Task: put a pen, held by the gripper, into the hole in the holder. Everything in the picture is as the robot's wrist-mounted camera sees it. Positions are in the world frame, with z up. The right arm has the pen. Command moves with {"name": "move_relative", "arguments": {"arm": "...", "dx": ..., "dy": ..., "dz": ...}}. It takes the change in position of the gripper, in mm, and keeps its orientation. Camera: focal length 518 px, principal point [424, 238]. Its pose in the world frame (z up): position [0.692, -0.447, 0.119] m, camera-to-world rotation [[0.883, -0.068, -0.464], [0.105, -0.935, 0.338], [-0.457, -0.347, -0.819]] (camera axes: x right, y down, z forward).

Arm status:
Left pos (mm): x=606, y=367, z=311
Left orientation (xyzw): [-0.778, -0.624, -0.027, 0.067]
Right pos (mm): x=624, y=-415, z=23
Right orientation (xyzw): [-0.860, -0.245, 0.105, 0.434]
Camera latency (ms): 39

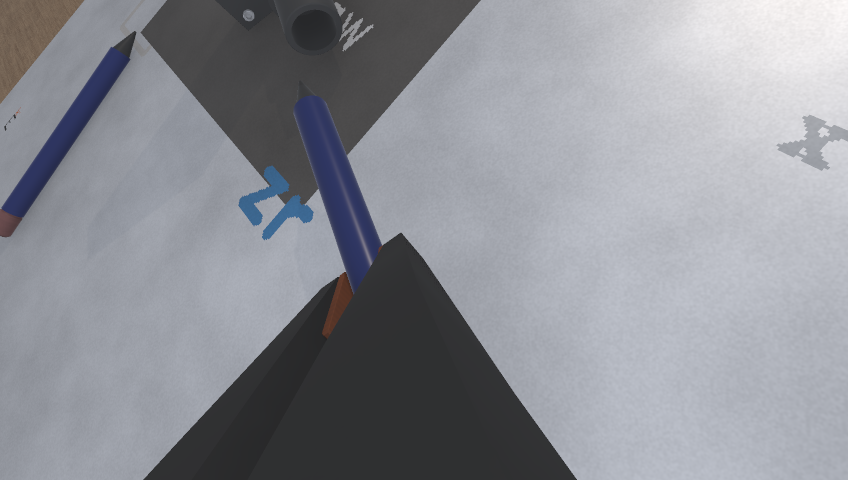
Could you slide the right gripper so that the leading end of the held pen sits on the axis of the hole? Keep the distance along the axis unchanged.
{"name": "move_relative", "arguments": {"arm": "right", "dx": 6, "dy": 3, "dz": -7}}
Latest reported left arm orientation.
[-0.778, -0.624, -0.027, 0.067]
